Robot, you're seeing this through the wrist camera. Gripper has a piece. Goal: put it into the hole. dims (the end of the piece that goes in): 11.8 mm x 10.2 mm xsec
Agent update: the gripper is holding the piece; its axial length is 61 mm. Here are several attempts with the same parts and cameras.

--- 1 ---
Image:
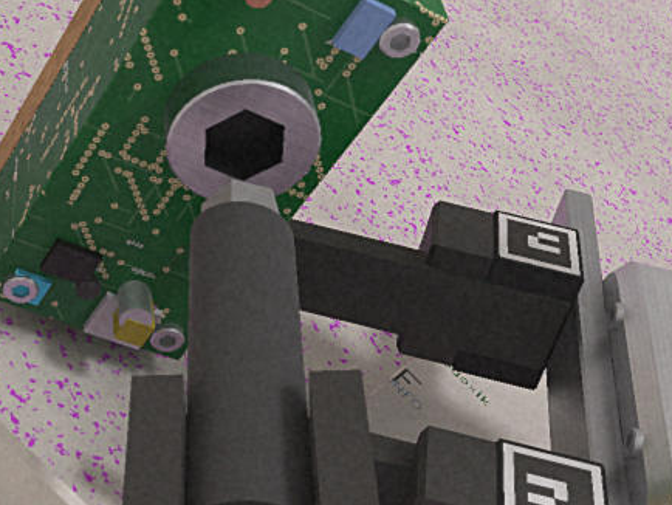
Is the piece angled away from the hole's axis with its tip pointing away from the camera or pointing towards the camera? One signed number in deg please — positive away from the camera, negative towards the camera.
7
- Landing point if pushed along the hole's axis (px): [230, 144]
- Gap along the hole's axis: 15.4 mm

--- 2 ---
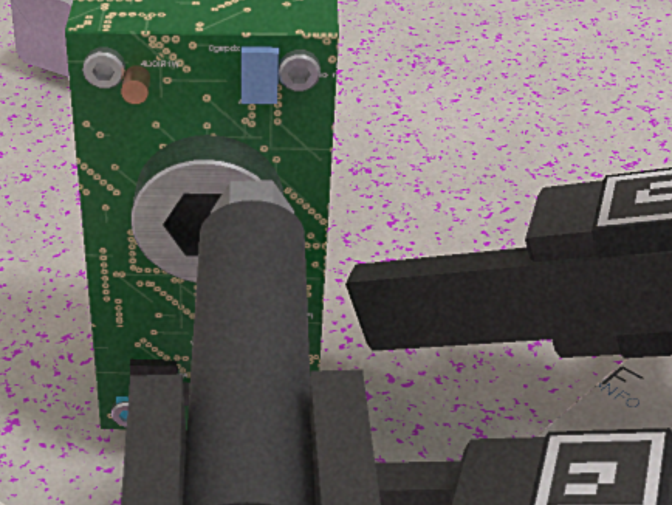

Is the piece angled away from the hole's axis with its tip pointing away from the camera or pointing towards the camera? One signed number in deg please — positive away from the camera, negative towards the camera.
0
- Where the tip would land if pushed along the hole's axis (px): [254, 166]
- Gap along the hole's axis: 11.0 mm
